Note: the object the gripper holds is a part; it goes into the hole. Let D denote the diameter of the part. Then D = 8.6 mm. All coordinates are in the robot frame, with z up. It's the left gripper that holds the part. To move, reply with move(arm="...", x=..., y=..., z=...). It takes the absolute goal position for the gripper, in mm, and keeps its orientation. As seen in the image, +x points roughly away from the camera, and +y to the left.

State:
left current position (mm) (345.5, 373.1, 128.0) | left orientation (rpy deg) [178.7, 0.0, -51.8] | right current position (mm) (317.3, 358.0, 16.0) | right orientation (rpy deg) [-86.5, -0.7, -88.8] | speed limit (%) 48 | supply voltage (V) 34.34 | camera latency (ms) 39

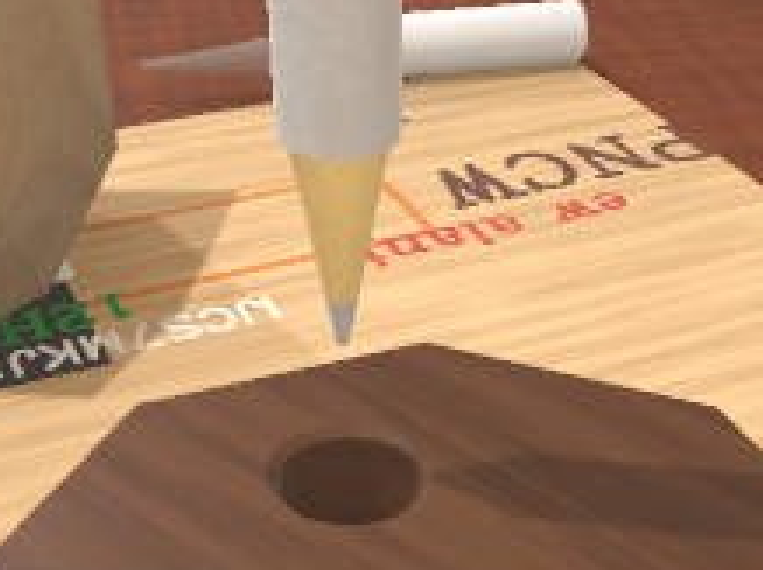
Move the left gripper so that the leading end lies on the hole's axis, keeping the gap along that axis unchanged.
move(arm="left", x=344.9, y=372.7, z=128.0)

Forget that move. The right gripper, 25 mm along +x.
move(arm="right", x=342.3, y=358.0, z=16.0)

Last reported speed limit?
48%
